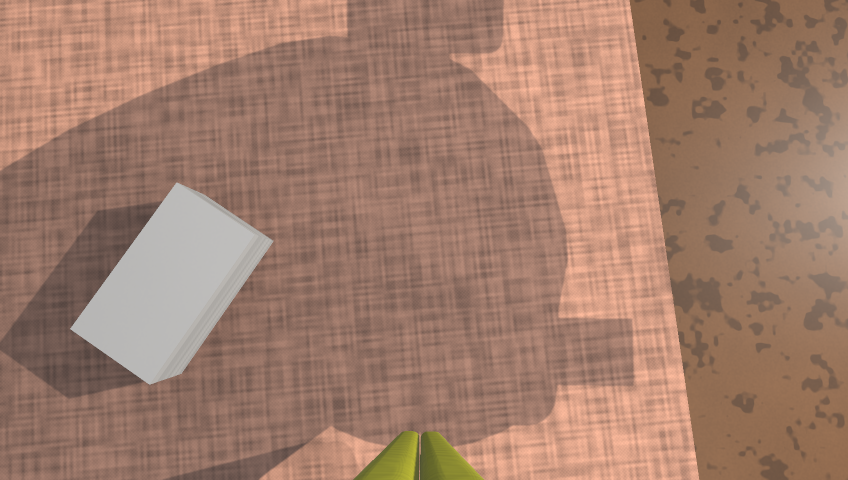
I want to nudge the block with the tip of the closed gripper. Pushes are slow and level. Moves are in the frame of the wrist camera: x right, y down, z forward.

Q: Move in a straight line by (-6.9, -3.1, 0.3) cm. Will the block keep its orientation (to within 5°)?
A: No

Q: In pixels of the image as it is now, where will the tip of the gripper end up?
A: (159, 336)

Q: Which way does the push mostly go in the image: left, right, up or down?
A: left

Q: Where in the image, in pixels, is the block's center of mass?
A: (179, 281)

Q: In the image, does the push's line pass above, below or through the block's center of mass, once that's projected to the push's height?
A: Below it
